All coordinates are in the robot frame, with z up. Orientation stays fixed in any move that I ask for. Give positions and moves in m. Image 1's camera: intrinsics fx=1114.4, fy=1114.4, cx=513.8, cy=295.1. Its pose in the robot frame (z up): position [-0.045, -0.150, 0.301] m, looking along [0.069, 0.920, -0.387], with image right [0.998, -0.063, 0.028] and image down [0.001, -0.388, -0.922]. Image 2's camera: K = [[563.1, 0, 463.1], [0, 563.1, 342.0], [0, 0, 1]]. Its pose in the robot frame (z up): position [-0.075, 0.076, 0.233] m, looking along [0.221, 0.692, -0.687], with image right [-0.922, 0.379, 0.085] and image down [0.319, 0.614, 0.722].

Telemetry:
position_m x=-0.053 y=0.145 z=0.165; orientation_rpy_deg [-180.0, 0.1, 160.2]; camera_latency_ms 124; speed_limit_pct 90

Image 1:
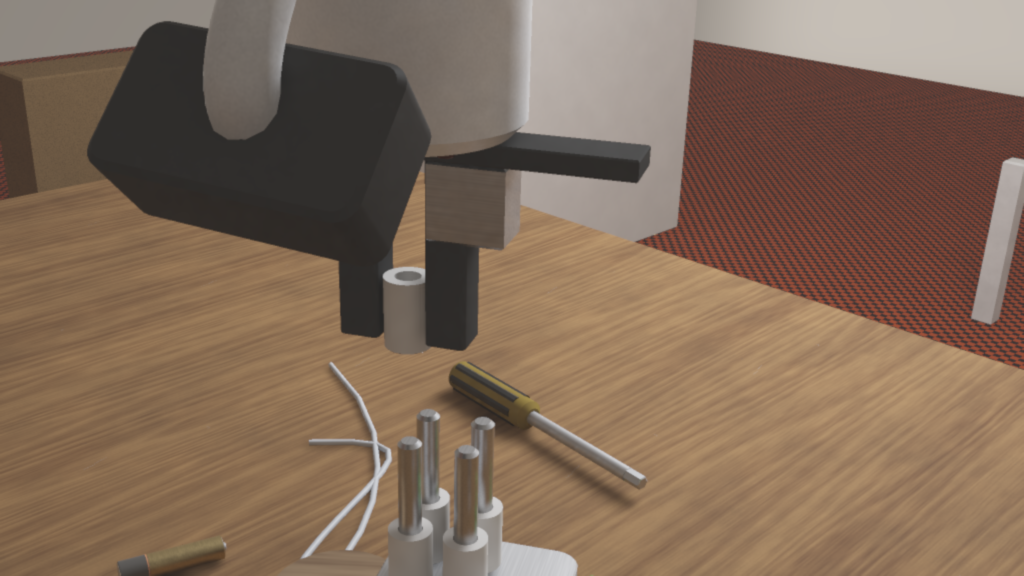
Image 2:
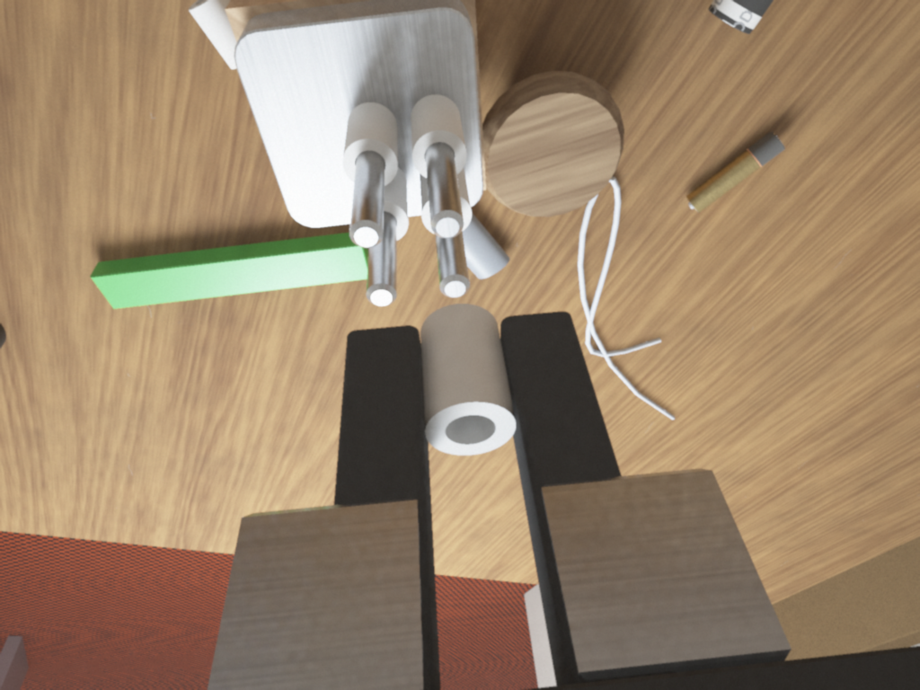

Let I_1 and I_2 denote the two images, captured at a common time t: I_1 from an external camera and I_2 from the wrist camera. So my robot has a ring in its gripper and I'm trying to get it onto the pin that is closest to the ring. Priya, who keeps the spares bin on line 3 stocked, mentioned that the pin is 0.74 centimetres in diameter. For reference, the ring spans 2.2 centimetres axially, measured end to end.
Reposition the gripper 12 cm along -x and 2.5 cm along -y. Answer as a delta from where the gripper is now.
x=-0.120 y=-0.025 z=0.000

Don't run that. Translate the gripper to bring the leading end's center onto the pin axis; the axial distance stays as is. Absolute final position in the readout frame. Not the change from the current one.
x=-0.053 y=0.145 z=0.165
